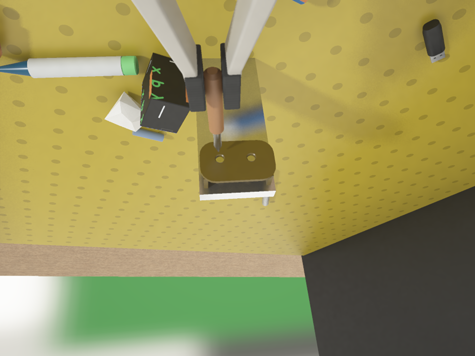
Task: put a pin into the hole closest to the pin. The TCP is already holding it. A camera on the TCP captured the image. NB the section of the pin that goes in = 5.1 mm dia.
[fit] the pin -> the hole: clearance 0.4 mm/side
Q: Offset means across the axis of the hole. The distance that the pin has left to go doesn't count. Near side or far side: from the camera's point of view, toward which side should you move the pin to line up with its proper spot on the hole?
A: Near side
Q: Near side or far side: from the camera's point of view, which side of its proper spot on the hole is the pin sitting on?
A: Far side
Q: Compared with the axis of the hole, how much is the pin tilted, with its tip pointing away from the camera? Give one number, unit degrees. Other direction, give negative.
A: 0.3
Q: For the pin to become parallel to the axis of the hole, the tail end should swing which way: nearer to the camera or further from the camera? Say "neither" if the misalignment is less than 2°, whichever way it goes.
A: neither
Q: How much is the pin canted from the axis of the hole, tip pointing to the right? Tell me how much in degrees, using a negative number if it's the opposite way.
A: 3.2
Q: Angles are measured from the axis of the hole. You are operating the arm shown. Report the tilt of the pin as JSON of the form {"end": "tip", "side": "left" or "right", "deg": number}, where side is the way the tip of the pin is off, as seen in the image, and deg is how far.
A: {"end": "tip", "side": "right", "deg": 3.2}
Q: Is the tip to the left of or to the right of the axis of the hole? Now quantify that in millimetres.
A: 1.3 mm left
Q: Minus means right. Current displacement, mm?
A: 1.3 mm
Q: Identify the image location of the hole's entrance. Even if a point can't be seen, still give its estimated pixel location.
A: [219, 158]
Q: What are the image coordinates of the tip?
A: [218, 151]
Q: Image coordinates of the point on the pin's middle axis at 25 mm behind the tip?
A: [216, 130]
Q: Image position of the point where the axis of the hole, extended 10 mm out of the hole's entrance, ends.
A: [220, 151]
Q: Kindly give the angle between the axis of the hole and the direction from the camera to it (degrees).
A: 30.5
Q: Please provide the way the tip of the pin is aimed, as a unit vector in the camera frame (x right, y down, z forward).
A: [-0.01, 0.45, 0.89]
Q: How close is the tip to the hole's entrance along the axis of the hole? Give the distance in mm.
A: 4.3 mm
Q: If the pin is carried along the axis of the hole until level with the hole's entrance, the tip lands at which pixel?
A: [218, 154]
